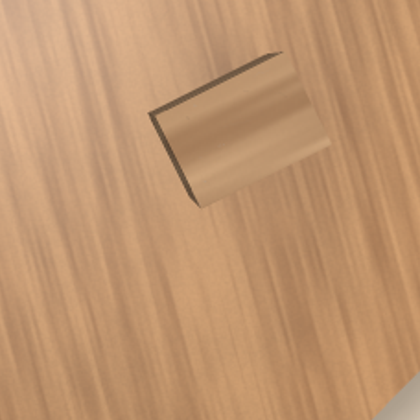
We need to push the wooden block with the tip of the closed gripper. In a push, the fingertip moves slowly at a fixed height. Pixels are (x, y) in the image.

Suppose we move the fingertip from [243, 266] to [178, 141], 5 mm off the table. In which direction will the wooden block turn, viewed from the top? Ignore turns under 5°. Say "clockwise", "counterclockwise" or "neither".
clockwise
